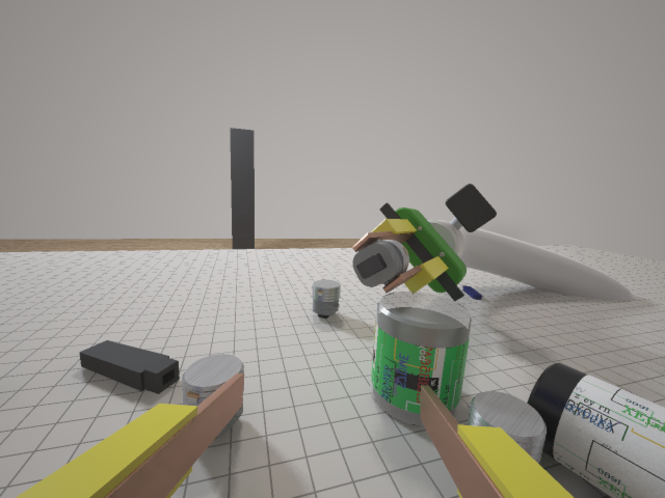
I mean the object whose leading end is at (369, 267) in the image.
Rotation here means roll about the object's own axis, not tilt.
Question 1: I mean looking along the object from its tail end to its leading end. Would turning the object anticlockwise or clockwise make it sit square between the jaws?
Clockwise
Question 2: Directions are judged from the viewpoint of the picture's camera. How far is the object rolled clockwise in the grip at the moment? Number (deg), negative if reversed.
10
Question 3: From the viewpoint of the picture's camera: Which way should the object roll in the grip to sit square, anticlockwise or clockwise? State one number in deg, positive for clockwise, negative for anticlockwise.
-10
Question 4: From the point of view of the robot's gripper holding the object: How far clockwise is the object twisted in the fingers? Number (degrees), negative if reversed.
-10
